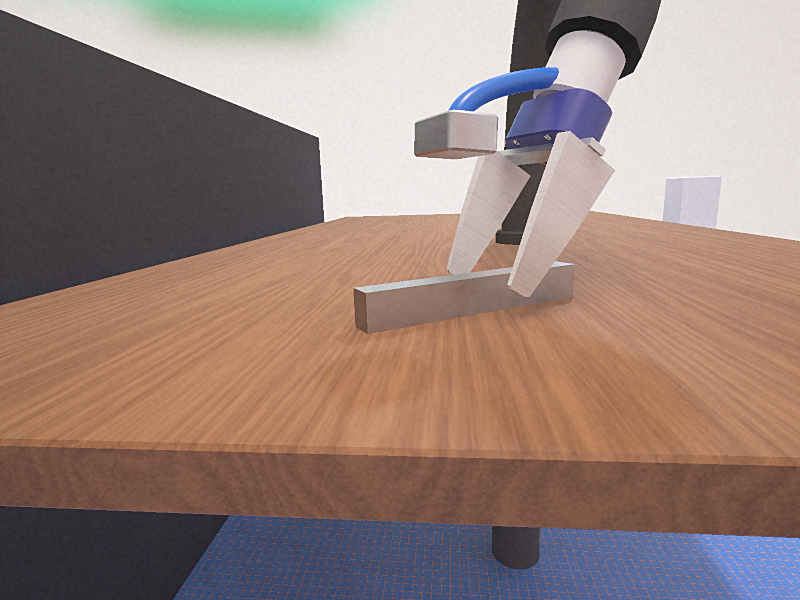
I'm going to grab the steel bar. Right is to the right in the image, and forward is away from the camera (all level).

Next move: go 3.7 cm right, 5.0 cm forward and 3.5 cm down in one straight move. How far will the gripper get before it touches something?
About 3.3 cm
